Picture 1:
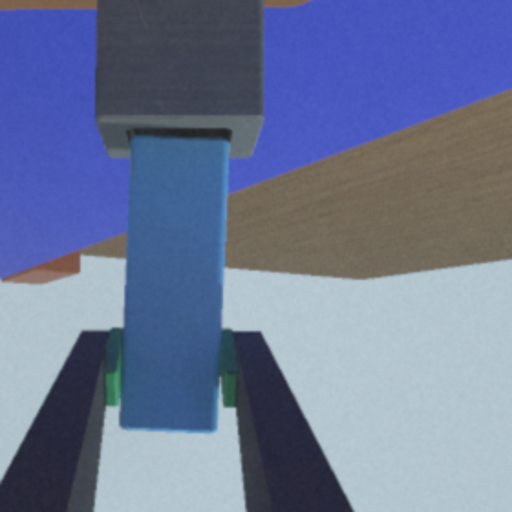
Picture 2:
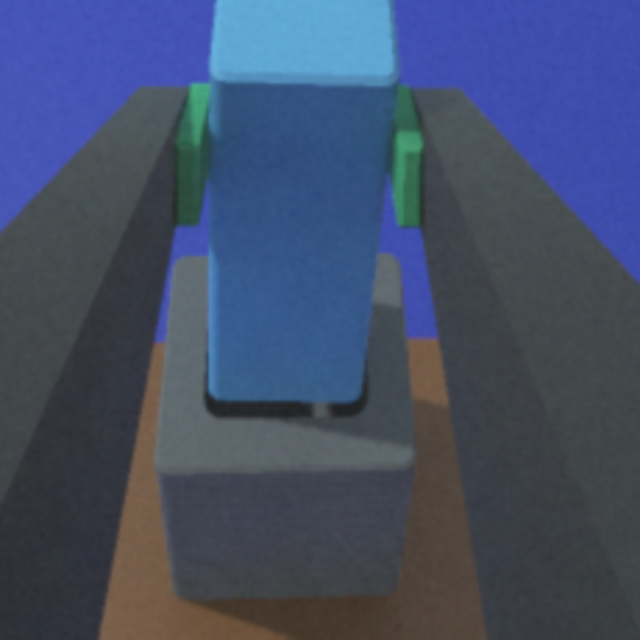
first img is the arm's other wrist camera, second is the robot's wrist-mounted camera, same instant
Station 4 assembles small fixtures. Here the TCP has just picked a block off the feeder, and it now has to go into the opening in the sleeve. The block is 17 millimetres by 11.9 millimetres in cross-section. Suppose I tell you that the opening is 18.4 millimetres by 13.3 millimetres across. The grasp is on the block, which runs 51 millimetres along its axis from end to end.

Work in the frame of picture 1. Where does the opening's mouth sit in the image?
(179, 140)
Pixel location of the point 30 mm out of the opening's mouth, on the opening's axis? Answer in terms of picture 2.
(287, 198)
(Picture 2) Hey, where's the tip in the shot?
(285, 347)
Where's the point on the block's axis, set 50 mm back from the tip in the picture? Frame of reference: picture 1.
(168, 424)
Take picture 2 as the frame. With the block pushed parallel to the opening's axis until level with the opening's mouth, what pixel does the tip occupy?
(285, 350)
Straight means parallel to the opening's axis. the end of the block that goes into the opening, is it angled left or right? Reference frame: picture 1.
right
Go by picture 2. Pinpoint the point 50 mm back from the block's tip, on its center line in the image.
(305, 31)
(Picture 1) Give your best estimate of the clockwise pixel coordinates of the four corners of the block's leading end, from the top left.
(134, 135), (226, 138), (222, 153), (137, 150)
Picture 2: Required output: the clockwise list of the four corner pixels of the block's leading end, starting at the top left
(220, 299), (353, 302), (356, 399), (212, 397)
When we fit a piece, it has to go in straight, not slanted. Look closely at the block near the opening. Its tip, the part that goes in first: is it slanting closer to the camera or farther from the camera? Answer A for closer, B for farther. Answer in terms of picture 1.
A
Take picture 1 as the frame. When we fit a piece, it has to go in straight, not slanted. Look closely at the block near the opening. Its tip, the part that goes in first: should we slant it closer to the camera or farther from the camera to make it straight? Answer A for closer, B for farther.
B
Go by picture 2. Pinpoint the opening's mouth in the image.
(286, 352)
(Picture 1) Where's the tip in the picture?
(180, 144)
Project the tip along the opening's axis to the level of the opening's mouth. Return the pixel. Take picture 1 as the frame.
(180, 140)
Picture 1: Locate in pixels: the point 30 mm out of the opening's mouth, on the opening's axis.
(178, 307)
